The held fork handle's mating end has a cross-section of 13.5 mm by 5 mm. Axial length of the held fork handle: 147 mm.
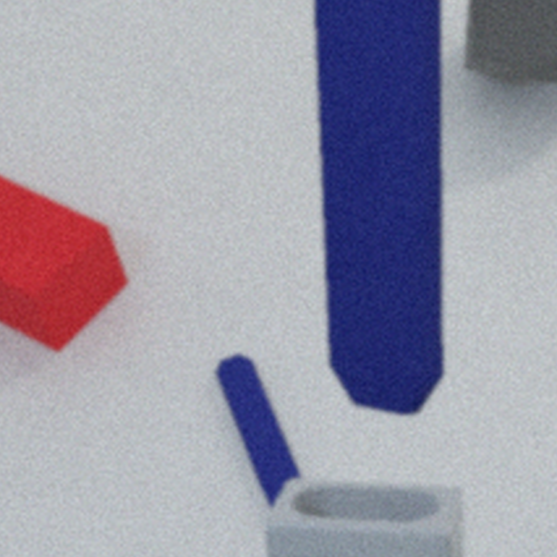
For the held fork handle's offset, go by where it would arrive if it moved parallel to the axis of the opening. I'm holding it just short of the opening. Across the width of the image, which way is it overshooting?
To the right.

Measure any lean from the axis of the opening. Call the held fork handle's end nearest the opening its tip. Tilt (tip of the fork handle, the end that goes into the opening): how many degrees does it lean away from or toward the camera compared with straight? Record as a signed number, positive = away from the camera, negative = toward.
-3.6°

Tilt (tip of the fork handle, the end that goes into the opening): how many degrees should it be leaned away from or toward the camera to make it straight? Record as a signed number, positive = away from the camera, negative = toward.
3.6°

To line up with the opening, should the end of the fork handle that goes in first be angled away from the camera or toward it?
away

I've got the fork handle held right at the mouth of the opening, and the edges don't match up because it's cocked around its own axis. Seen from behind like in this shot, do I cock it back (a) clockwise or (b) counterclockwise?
b

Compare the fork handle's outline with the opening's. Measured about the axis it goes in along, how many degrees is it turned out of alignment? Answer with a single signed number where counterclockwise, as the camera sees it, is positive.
-26.0 degrees
